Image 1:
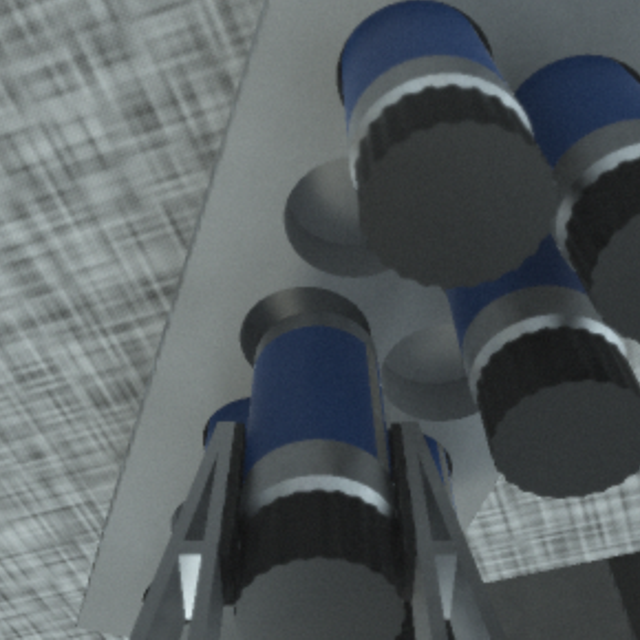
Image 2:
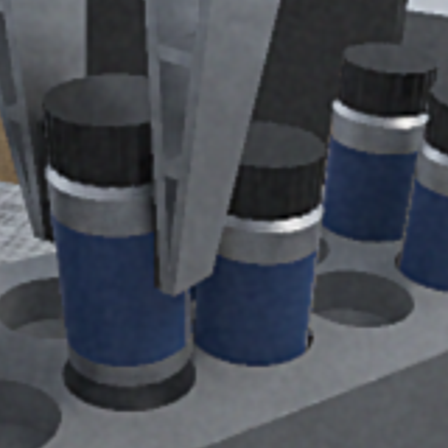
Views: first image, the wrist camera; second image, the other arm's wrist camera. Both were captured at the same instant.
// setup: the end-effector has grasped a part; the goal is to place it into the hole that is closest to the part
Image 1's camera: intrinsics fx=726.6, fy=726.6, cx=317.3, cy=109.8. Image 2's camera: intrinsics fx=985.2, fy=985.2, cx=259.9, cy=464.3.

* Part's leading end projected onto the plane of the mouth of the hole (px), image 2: (131, 363)
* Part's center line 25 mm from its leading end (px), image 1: (317, 441)
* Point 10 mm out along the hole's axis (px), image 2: (129, 335)
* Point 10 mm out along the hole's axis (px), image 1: (304, 371)
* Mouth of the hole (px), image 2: (129, 373)

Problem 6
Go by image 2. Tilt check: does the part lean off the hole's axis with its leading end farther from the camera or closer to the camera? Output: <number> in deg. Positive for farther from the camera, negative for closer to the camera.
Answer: 2
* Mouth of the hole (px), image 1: (305, 339)
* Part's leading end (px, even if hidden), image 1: (316, 355)
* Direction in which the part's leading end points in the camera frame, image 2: [-0.03, 0.75, 0.66]
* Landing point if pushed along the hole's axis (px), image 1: (316, 350)
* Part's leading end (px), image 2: (130, 356)

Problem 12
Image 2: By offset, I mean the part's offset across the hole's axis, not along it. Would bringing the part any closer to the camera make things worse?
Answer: No

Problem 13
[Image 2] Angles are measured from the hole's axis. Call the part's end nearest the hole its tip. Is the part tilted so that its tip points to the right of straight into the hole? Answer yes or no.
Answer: yes

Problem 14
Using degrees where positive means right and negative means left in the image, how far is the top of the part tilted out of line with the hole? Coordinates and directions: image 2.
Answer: -3°
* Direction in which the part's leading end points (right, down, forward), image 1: [-0.01, -0.37, 0.93]

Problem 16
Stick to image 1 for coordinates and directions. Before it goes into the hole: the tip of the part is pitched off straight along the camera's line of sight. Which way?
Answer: Away from the lens
